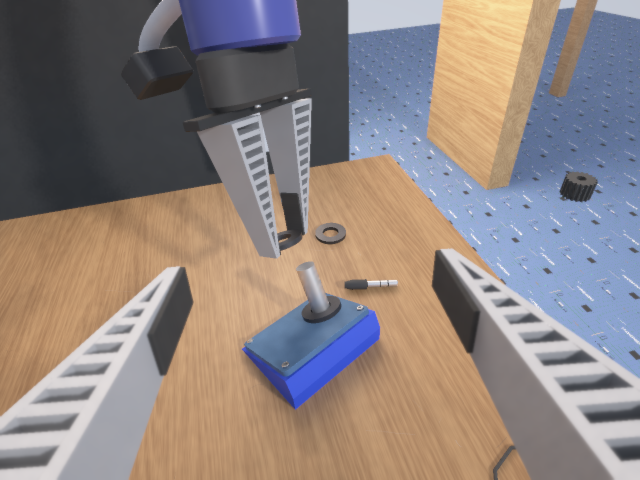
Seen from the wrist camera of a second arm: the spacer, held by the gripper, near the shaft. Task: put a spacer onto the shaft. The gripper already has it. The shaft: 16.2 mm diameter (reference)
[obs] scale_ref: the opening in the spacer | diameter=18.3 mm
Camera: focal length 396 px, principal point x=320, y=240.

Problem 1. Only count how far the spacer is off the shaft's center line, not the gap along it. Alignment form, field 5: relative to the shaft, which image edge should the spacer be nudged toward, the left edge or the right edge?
Right edge
